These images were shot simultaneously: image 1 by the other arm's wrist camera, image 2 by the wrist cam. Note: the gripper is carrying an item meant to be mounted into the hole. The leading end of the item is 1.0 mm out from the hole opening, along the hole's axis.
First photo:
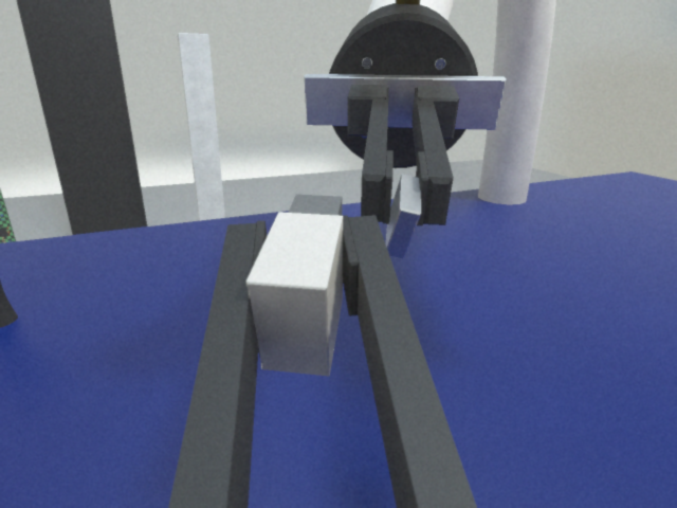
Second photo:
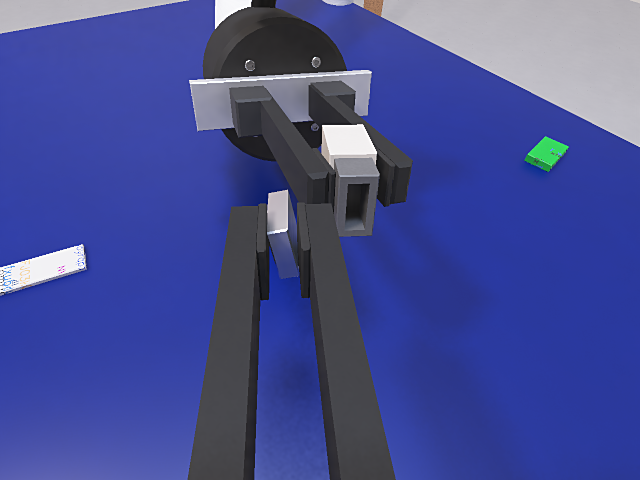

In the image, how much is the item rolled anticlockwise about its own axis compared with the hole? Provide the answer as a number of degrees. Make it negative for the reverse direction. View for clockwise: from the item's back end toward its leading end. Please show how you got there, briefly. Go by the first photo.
Across its leading end, its midline runs from [393, 233] to [410, 237]
Matched to the hole, that would run from [393, 234] to [411, 235]
So it's rolled about 11° anticlockwise
Answer: 11
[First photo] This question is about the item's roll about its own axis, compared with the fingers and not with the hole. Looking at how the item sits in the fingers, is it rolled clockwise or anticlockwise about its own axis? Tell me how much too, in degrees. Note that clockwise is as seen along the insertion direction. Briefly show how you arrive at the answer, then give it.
Across its leading end, its midline runs from [393, 233] to [410, 237]
Square in the fingers, that would run from [393, 234] to [411, 235]
So it's rolled about 11° anticlockwise
Answer: Anticlockwise, 11°
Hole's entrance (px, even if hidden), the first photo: [320, 230]
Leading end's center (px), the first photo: [402, 235]
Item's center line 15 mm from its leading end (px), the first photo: [403, 207]
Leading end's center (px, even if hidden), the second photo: [284, 213]
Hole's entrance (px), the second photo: [356, 207]
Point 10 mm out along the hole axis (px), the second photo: [362, 226]
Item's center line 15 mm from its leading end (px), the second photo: [283, 242]
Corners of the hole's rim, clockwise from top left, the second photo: [347, 184], [369, 183], [364, 229], [344, 230]
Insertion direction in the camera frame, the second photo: [-0.08, -0.57, 0.82]
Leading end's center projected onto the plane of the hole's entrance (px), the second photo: [284, 211]
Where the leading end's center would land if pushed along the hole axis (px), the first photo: [402, 237]
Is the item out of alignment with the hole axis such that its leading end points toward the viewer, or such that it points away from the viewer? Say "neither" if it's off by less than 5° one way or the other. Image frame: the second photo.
neither
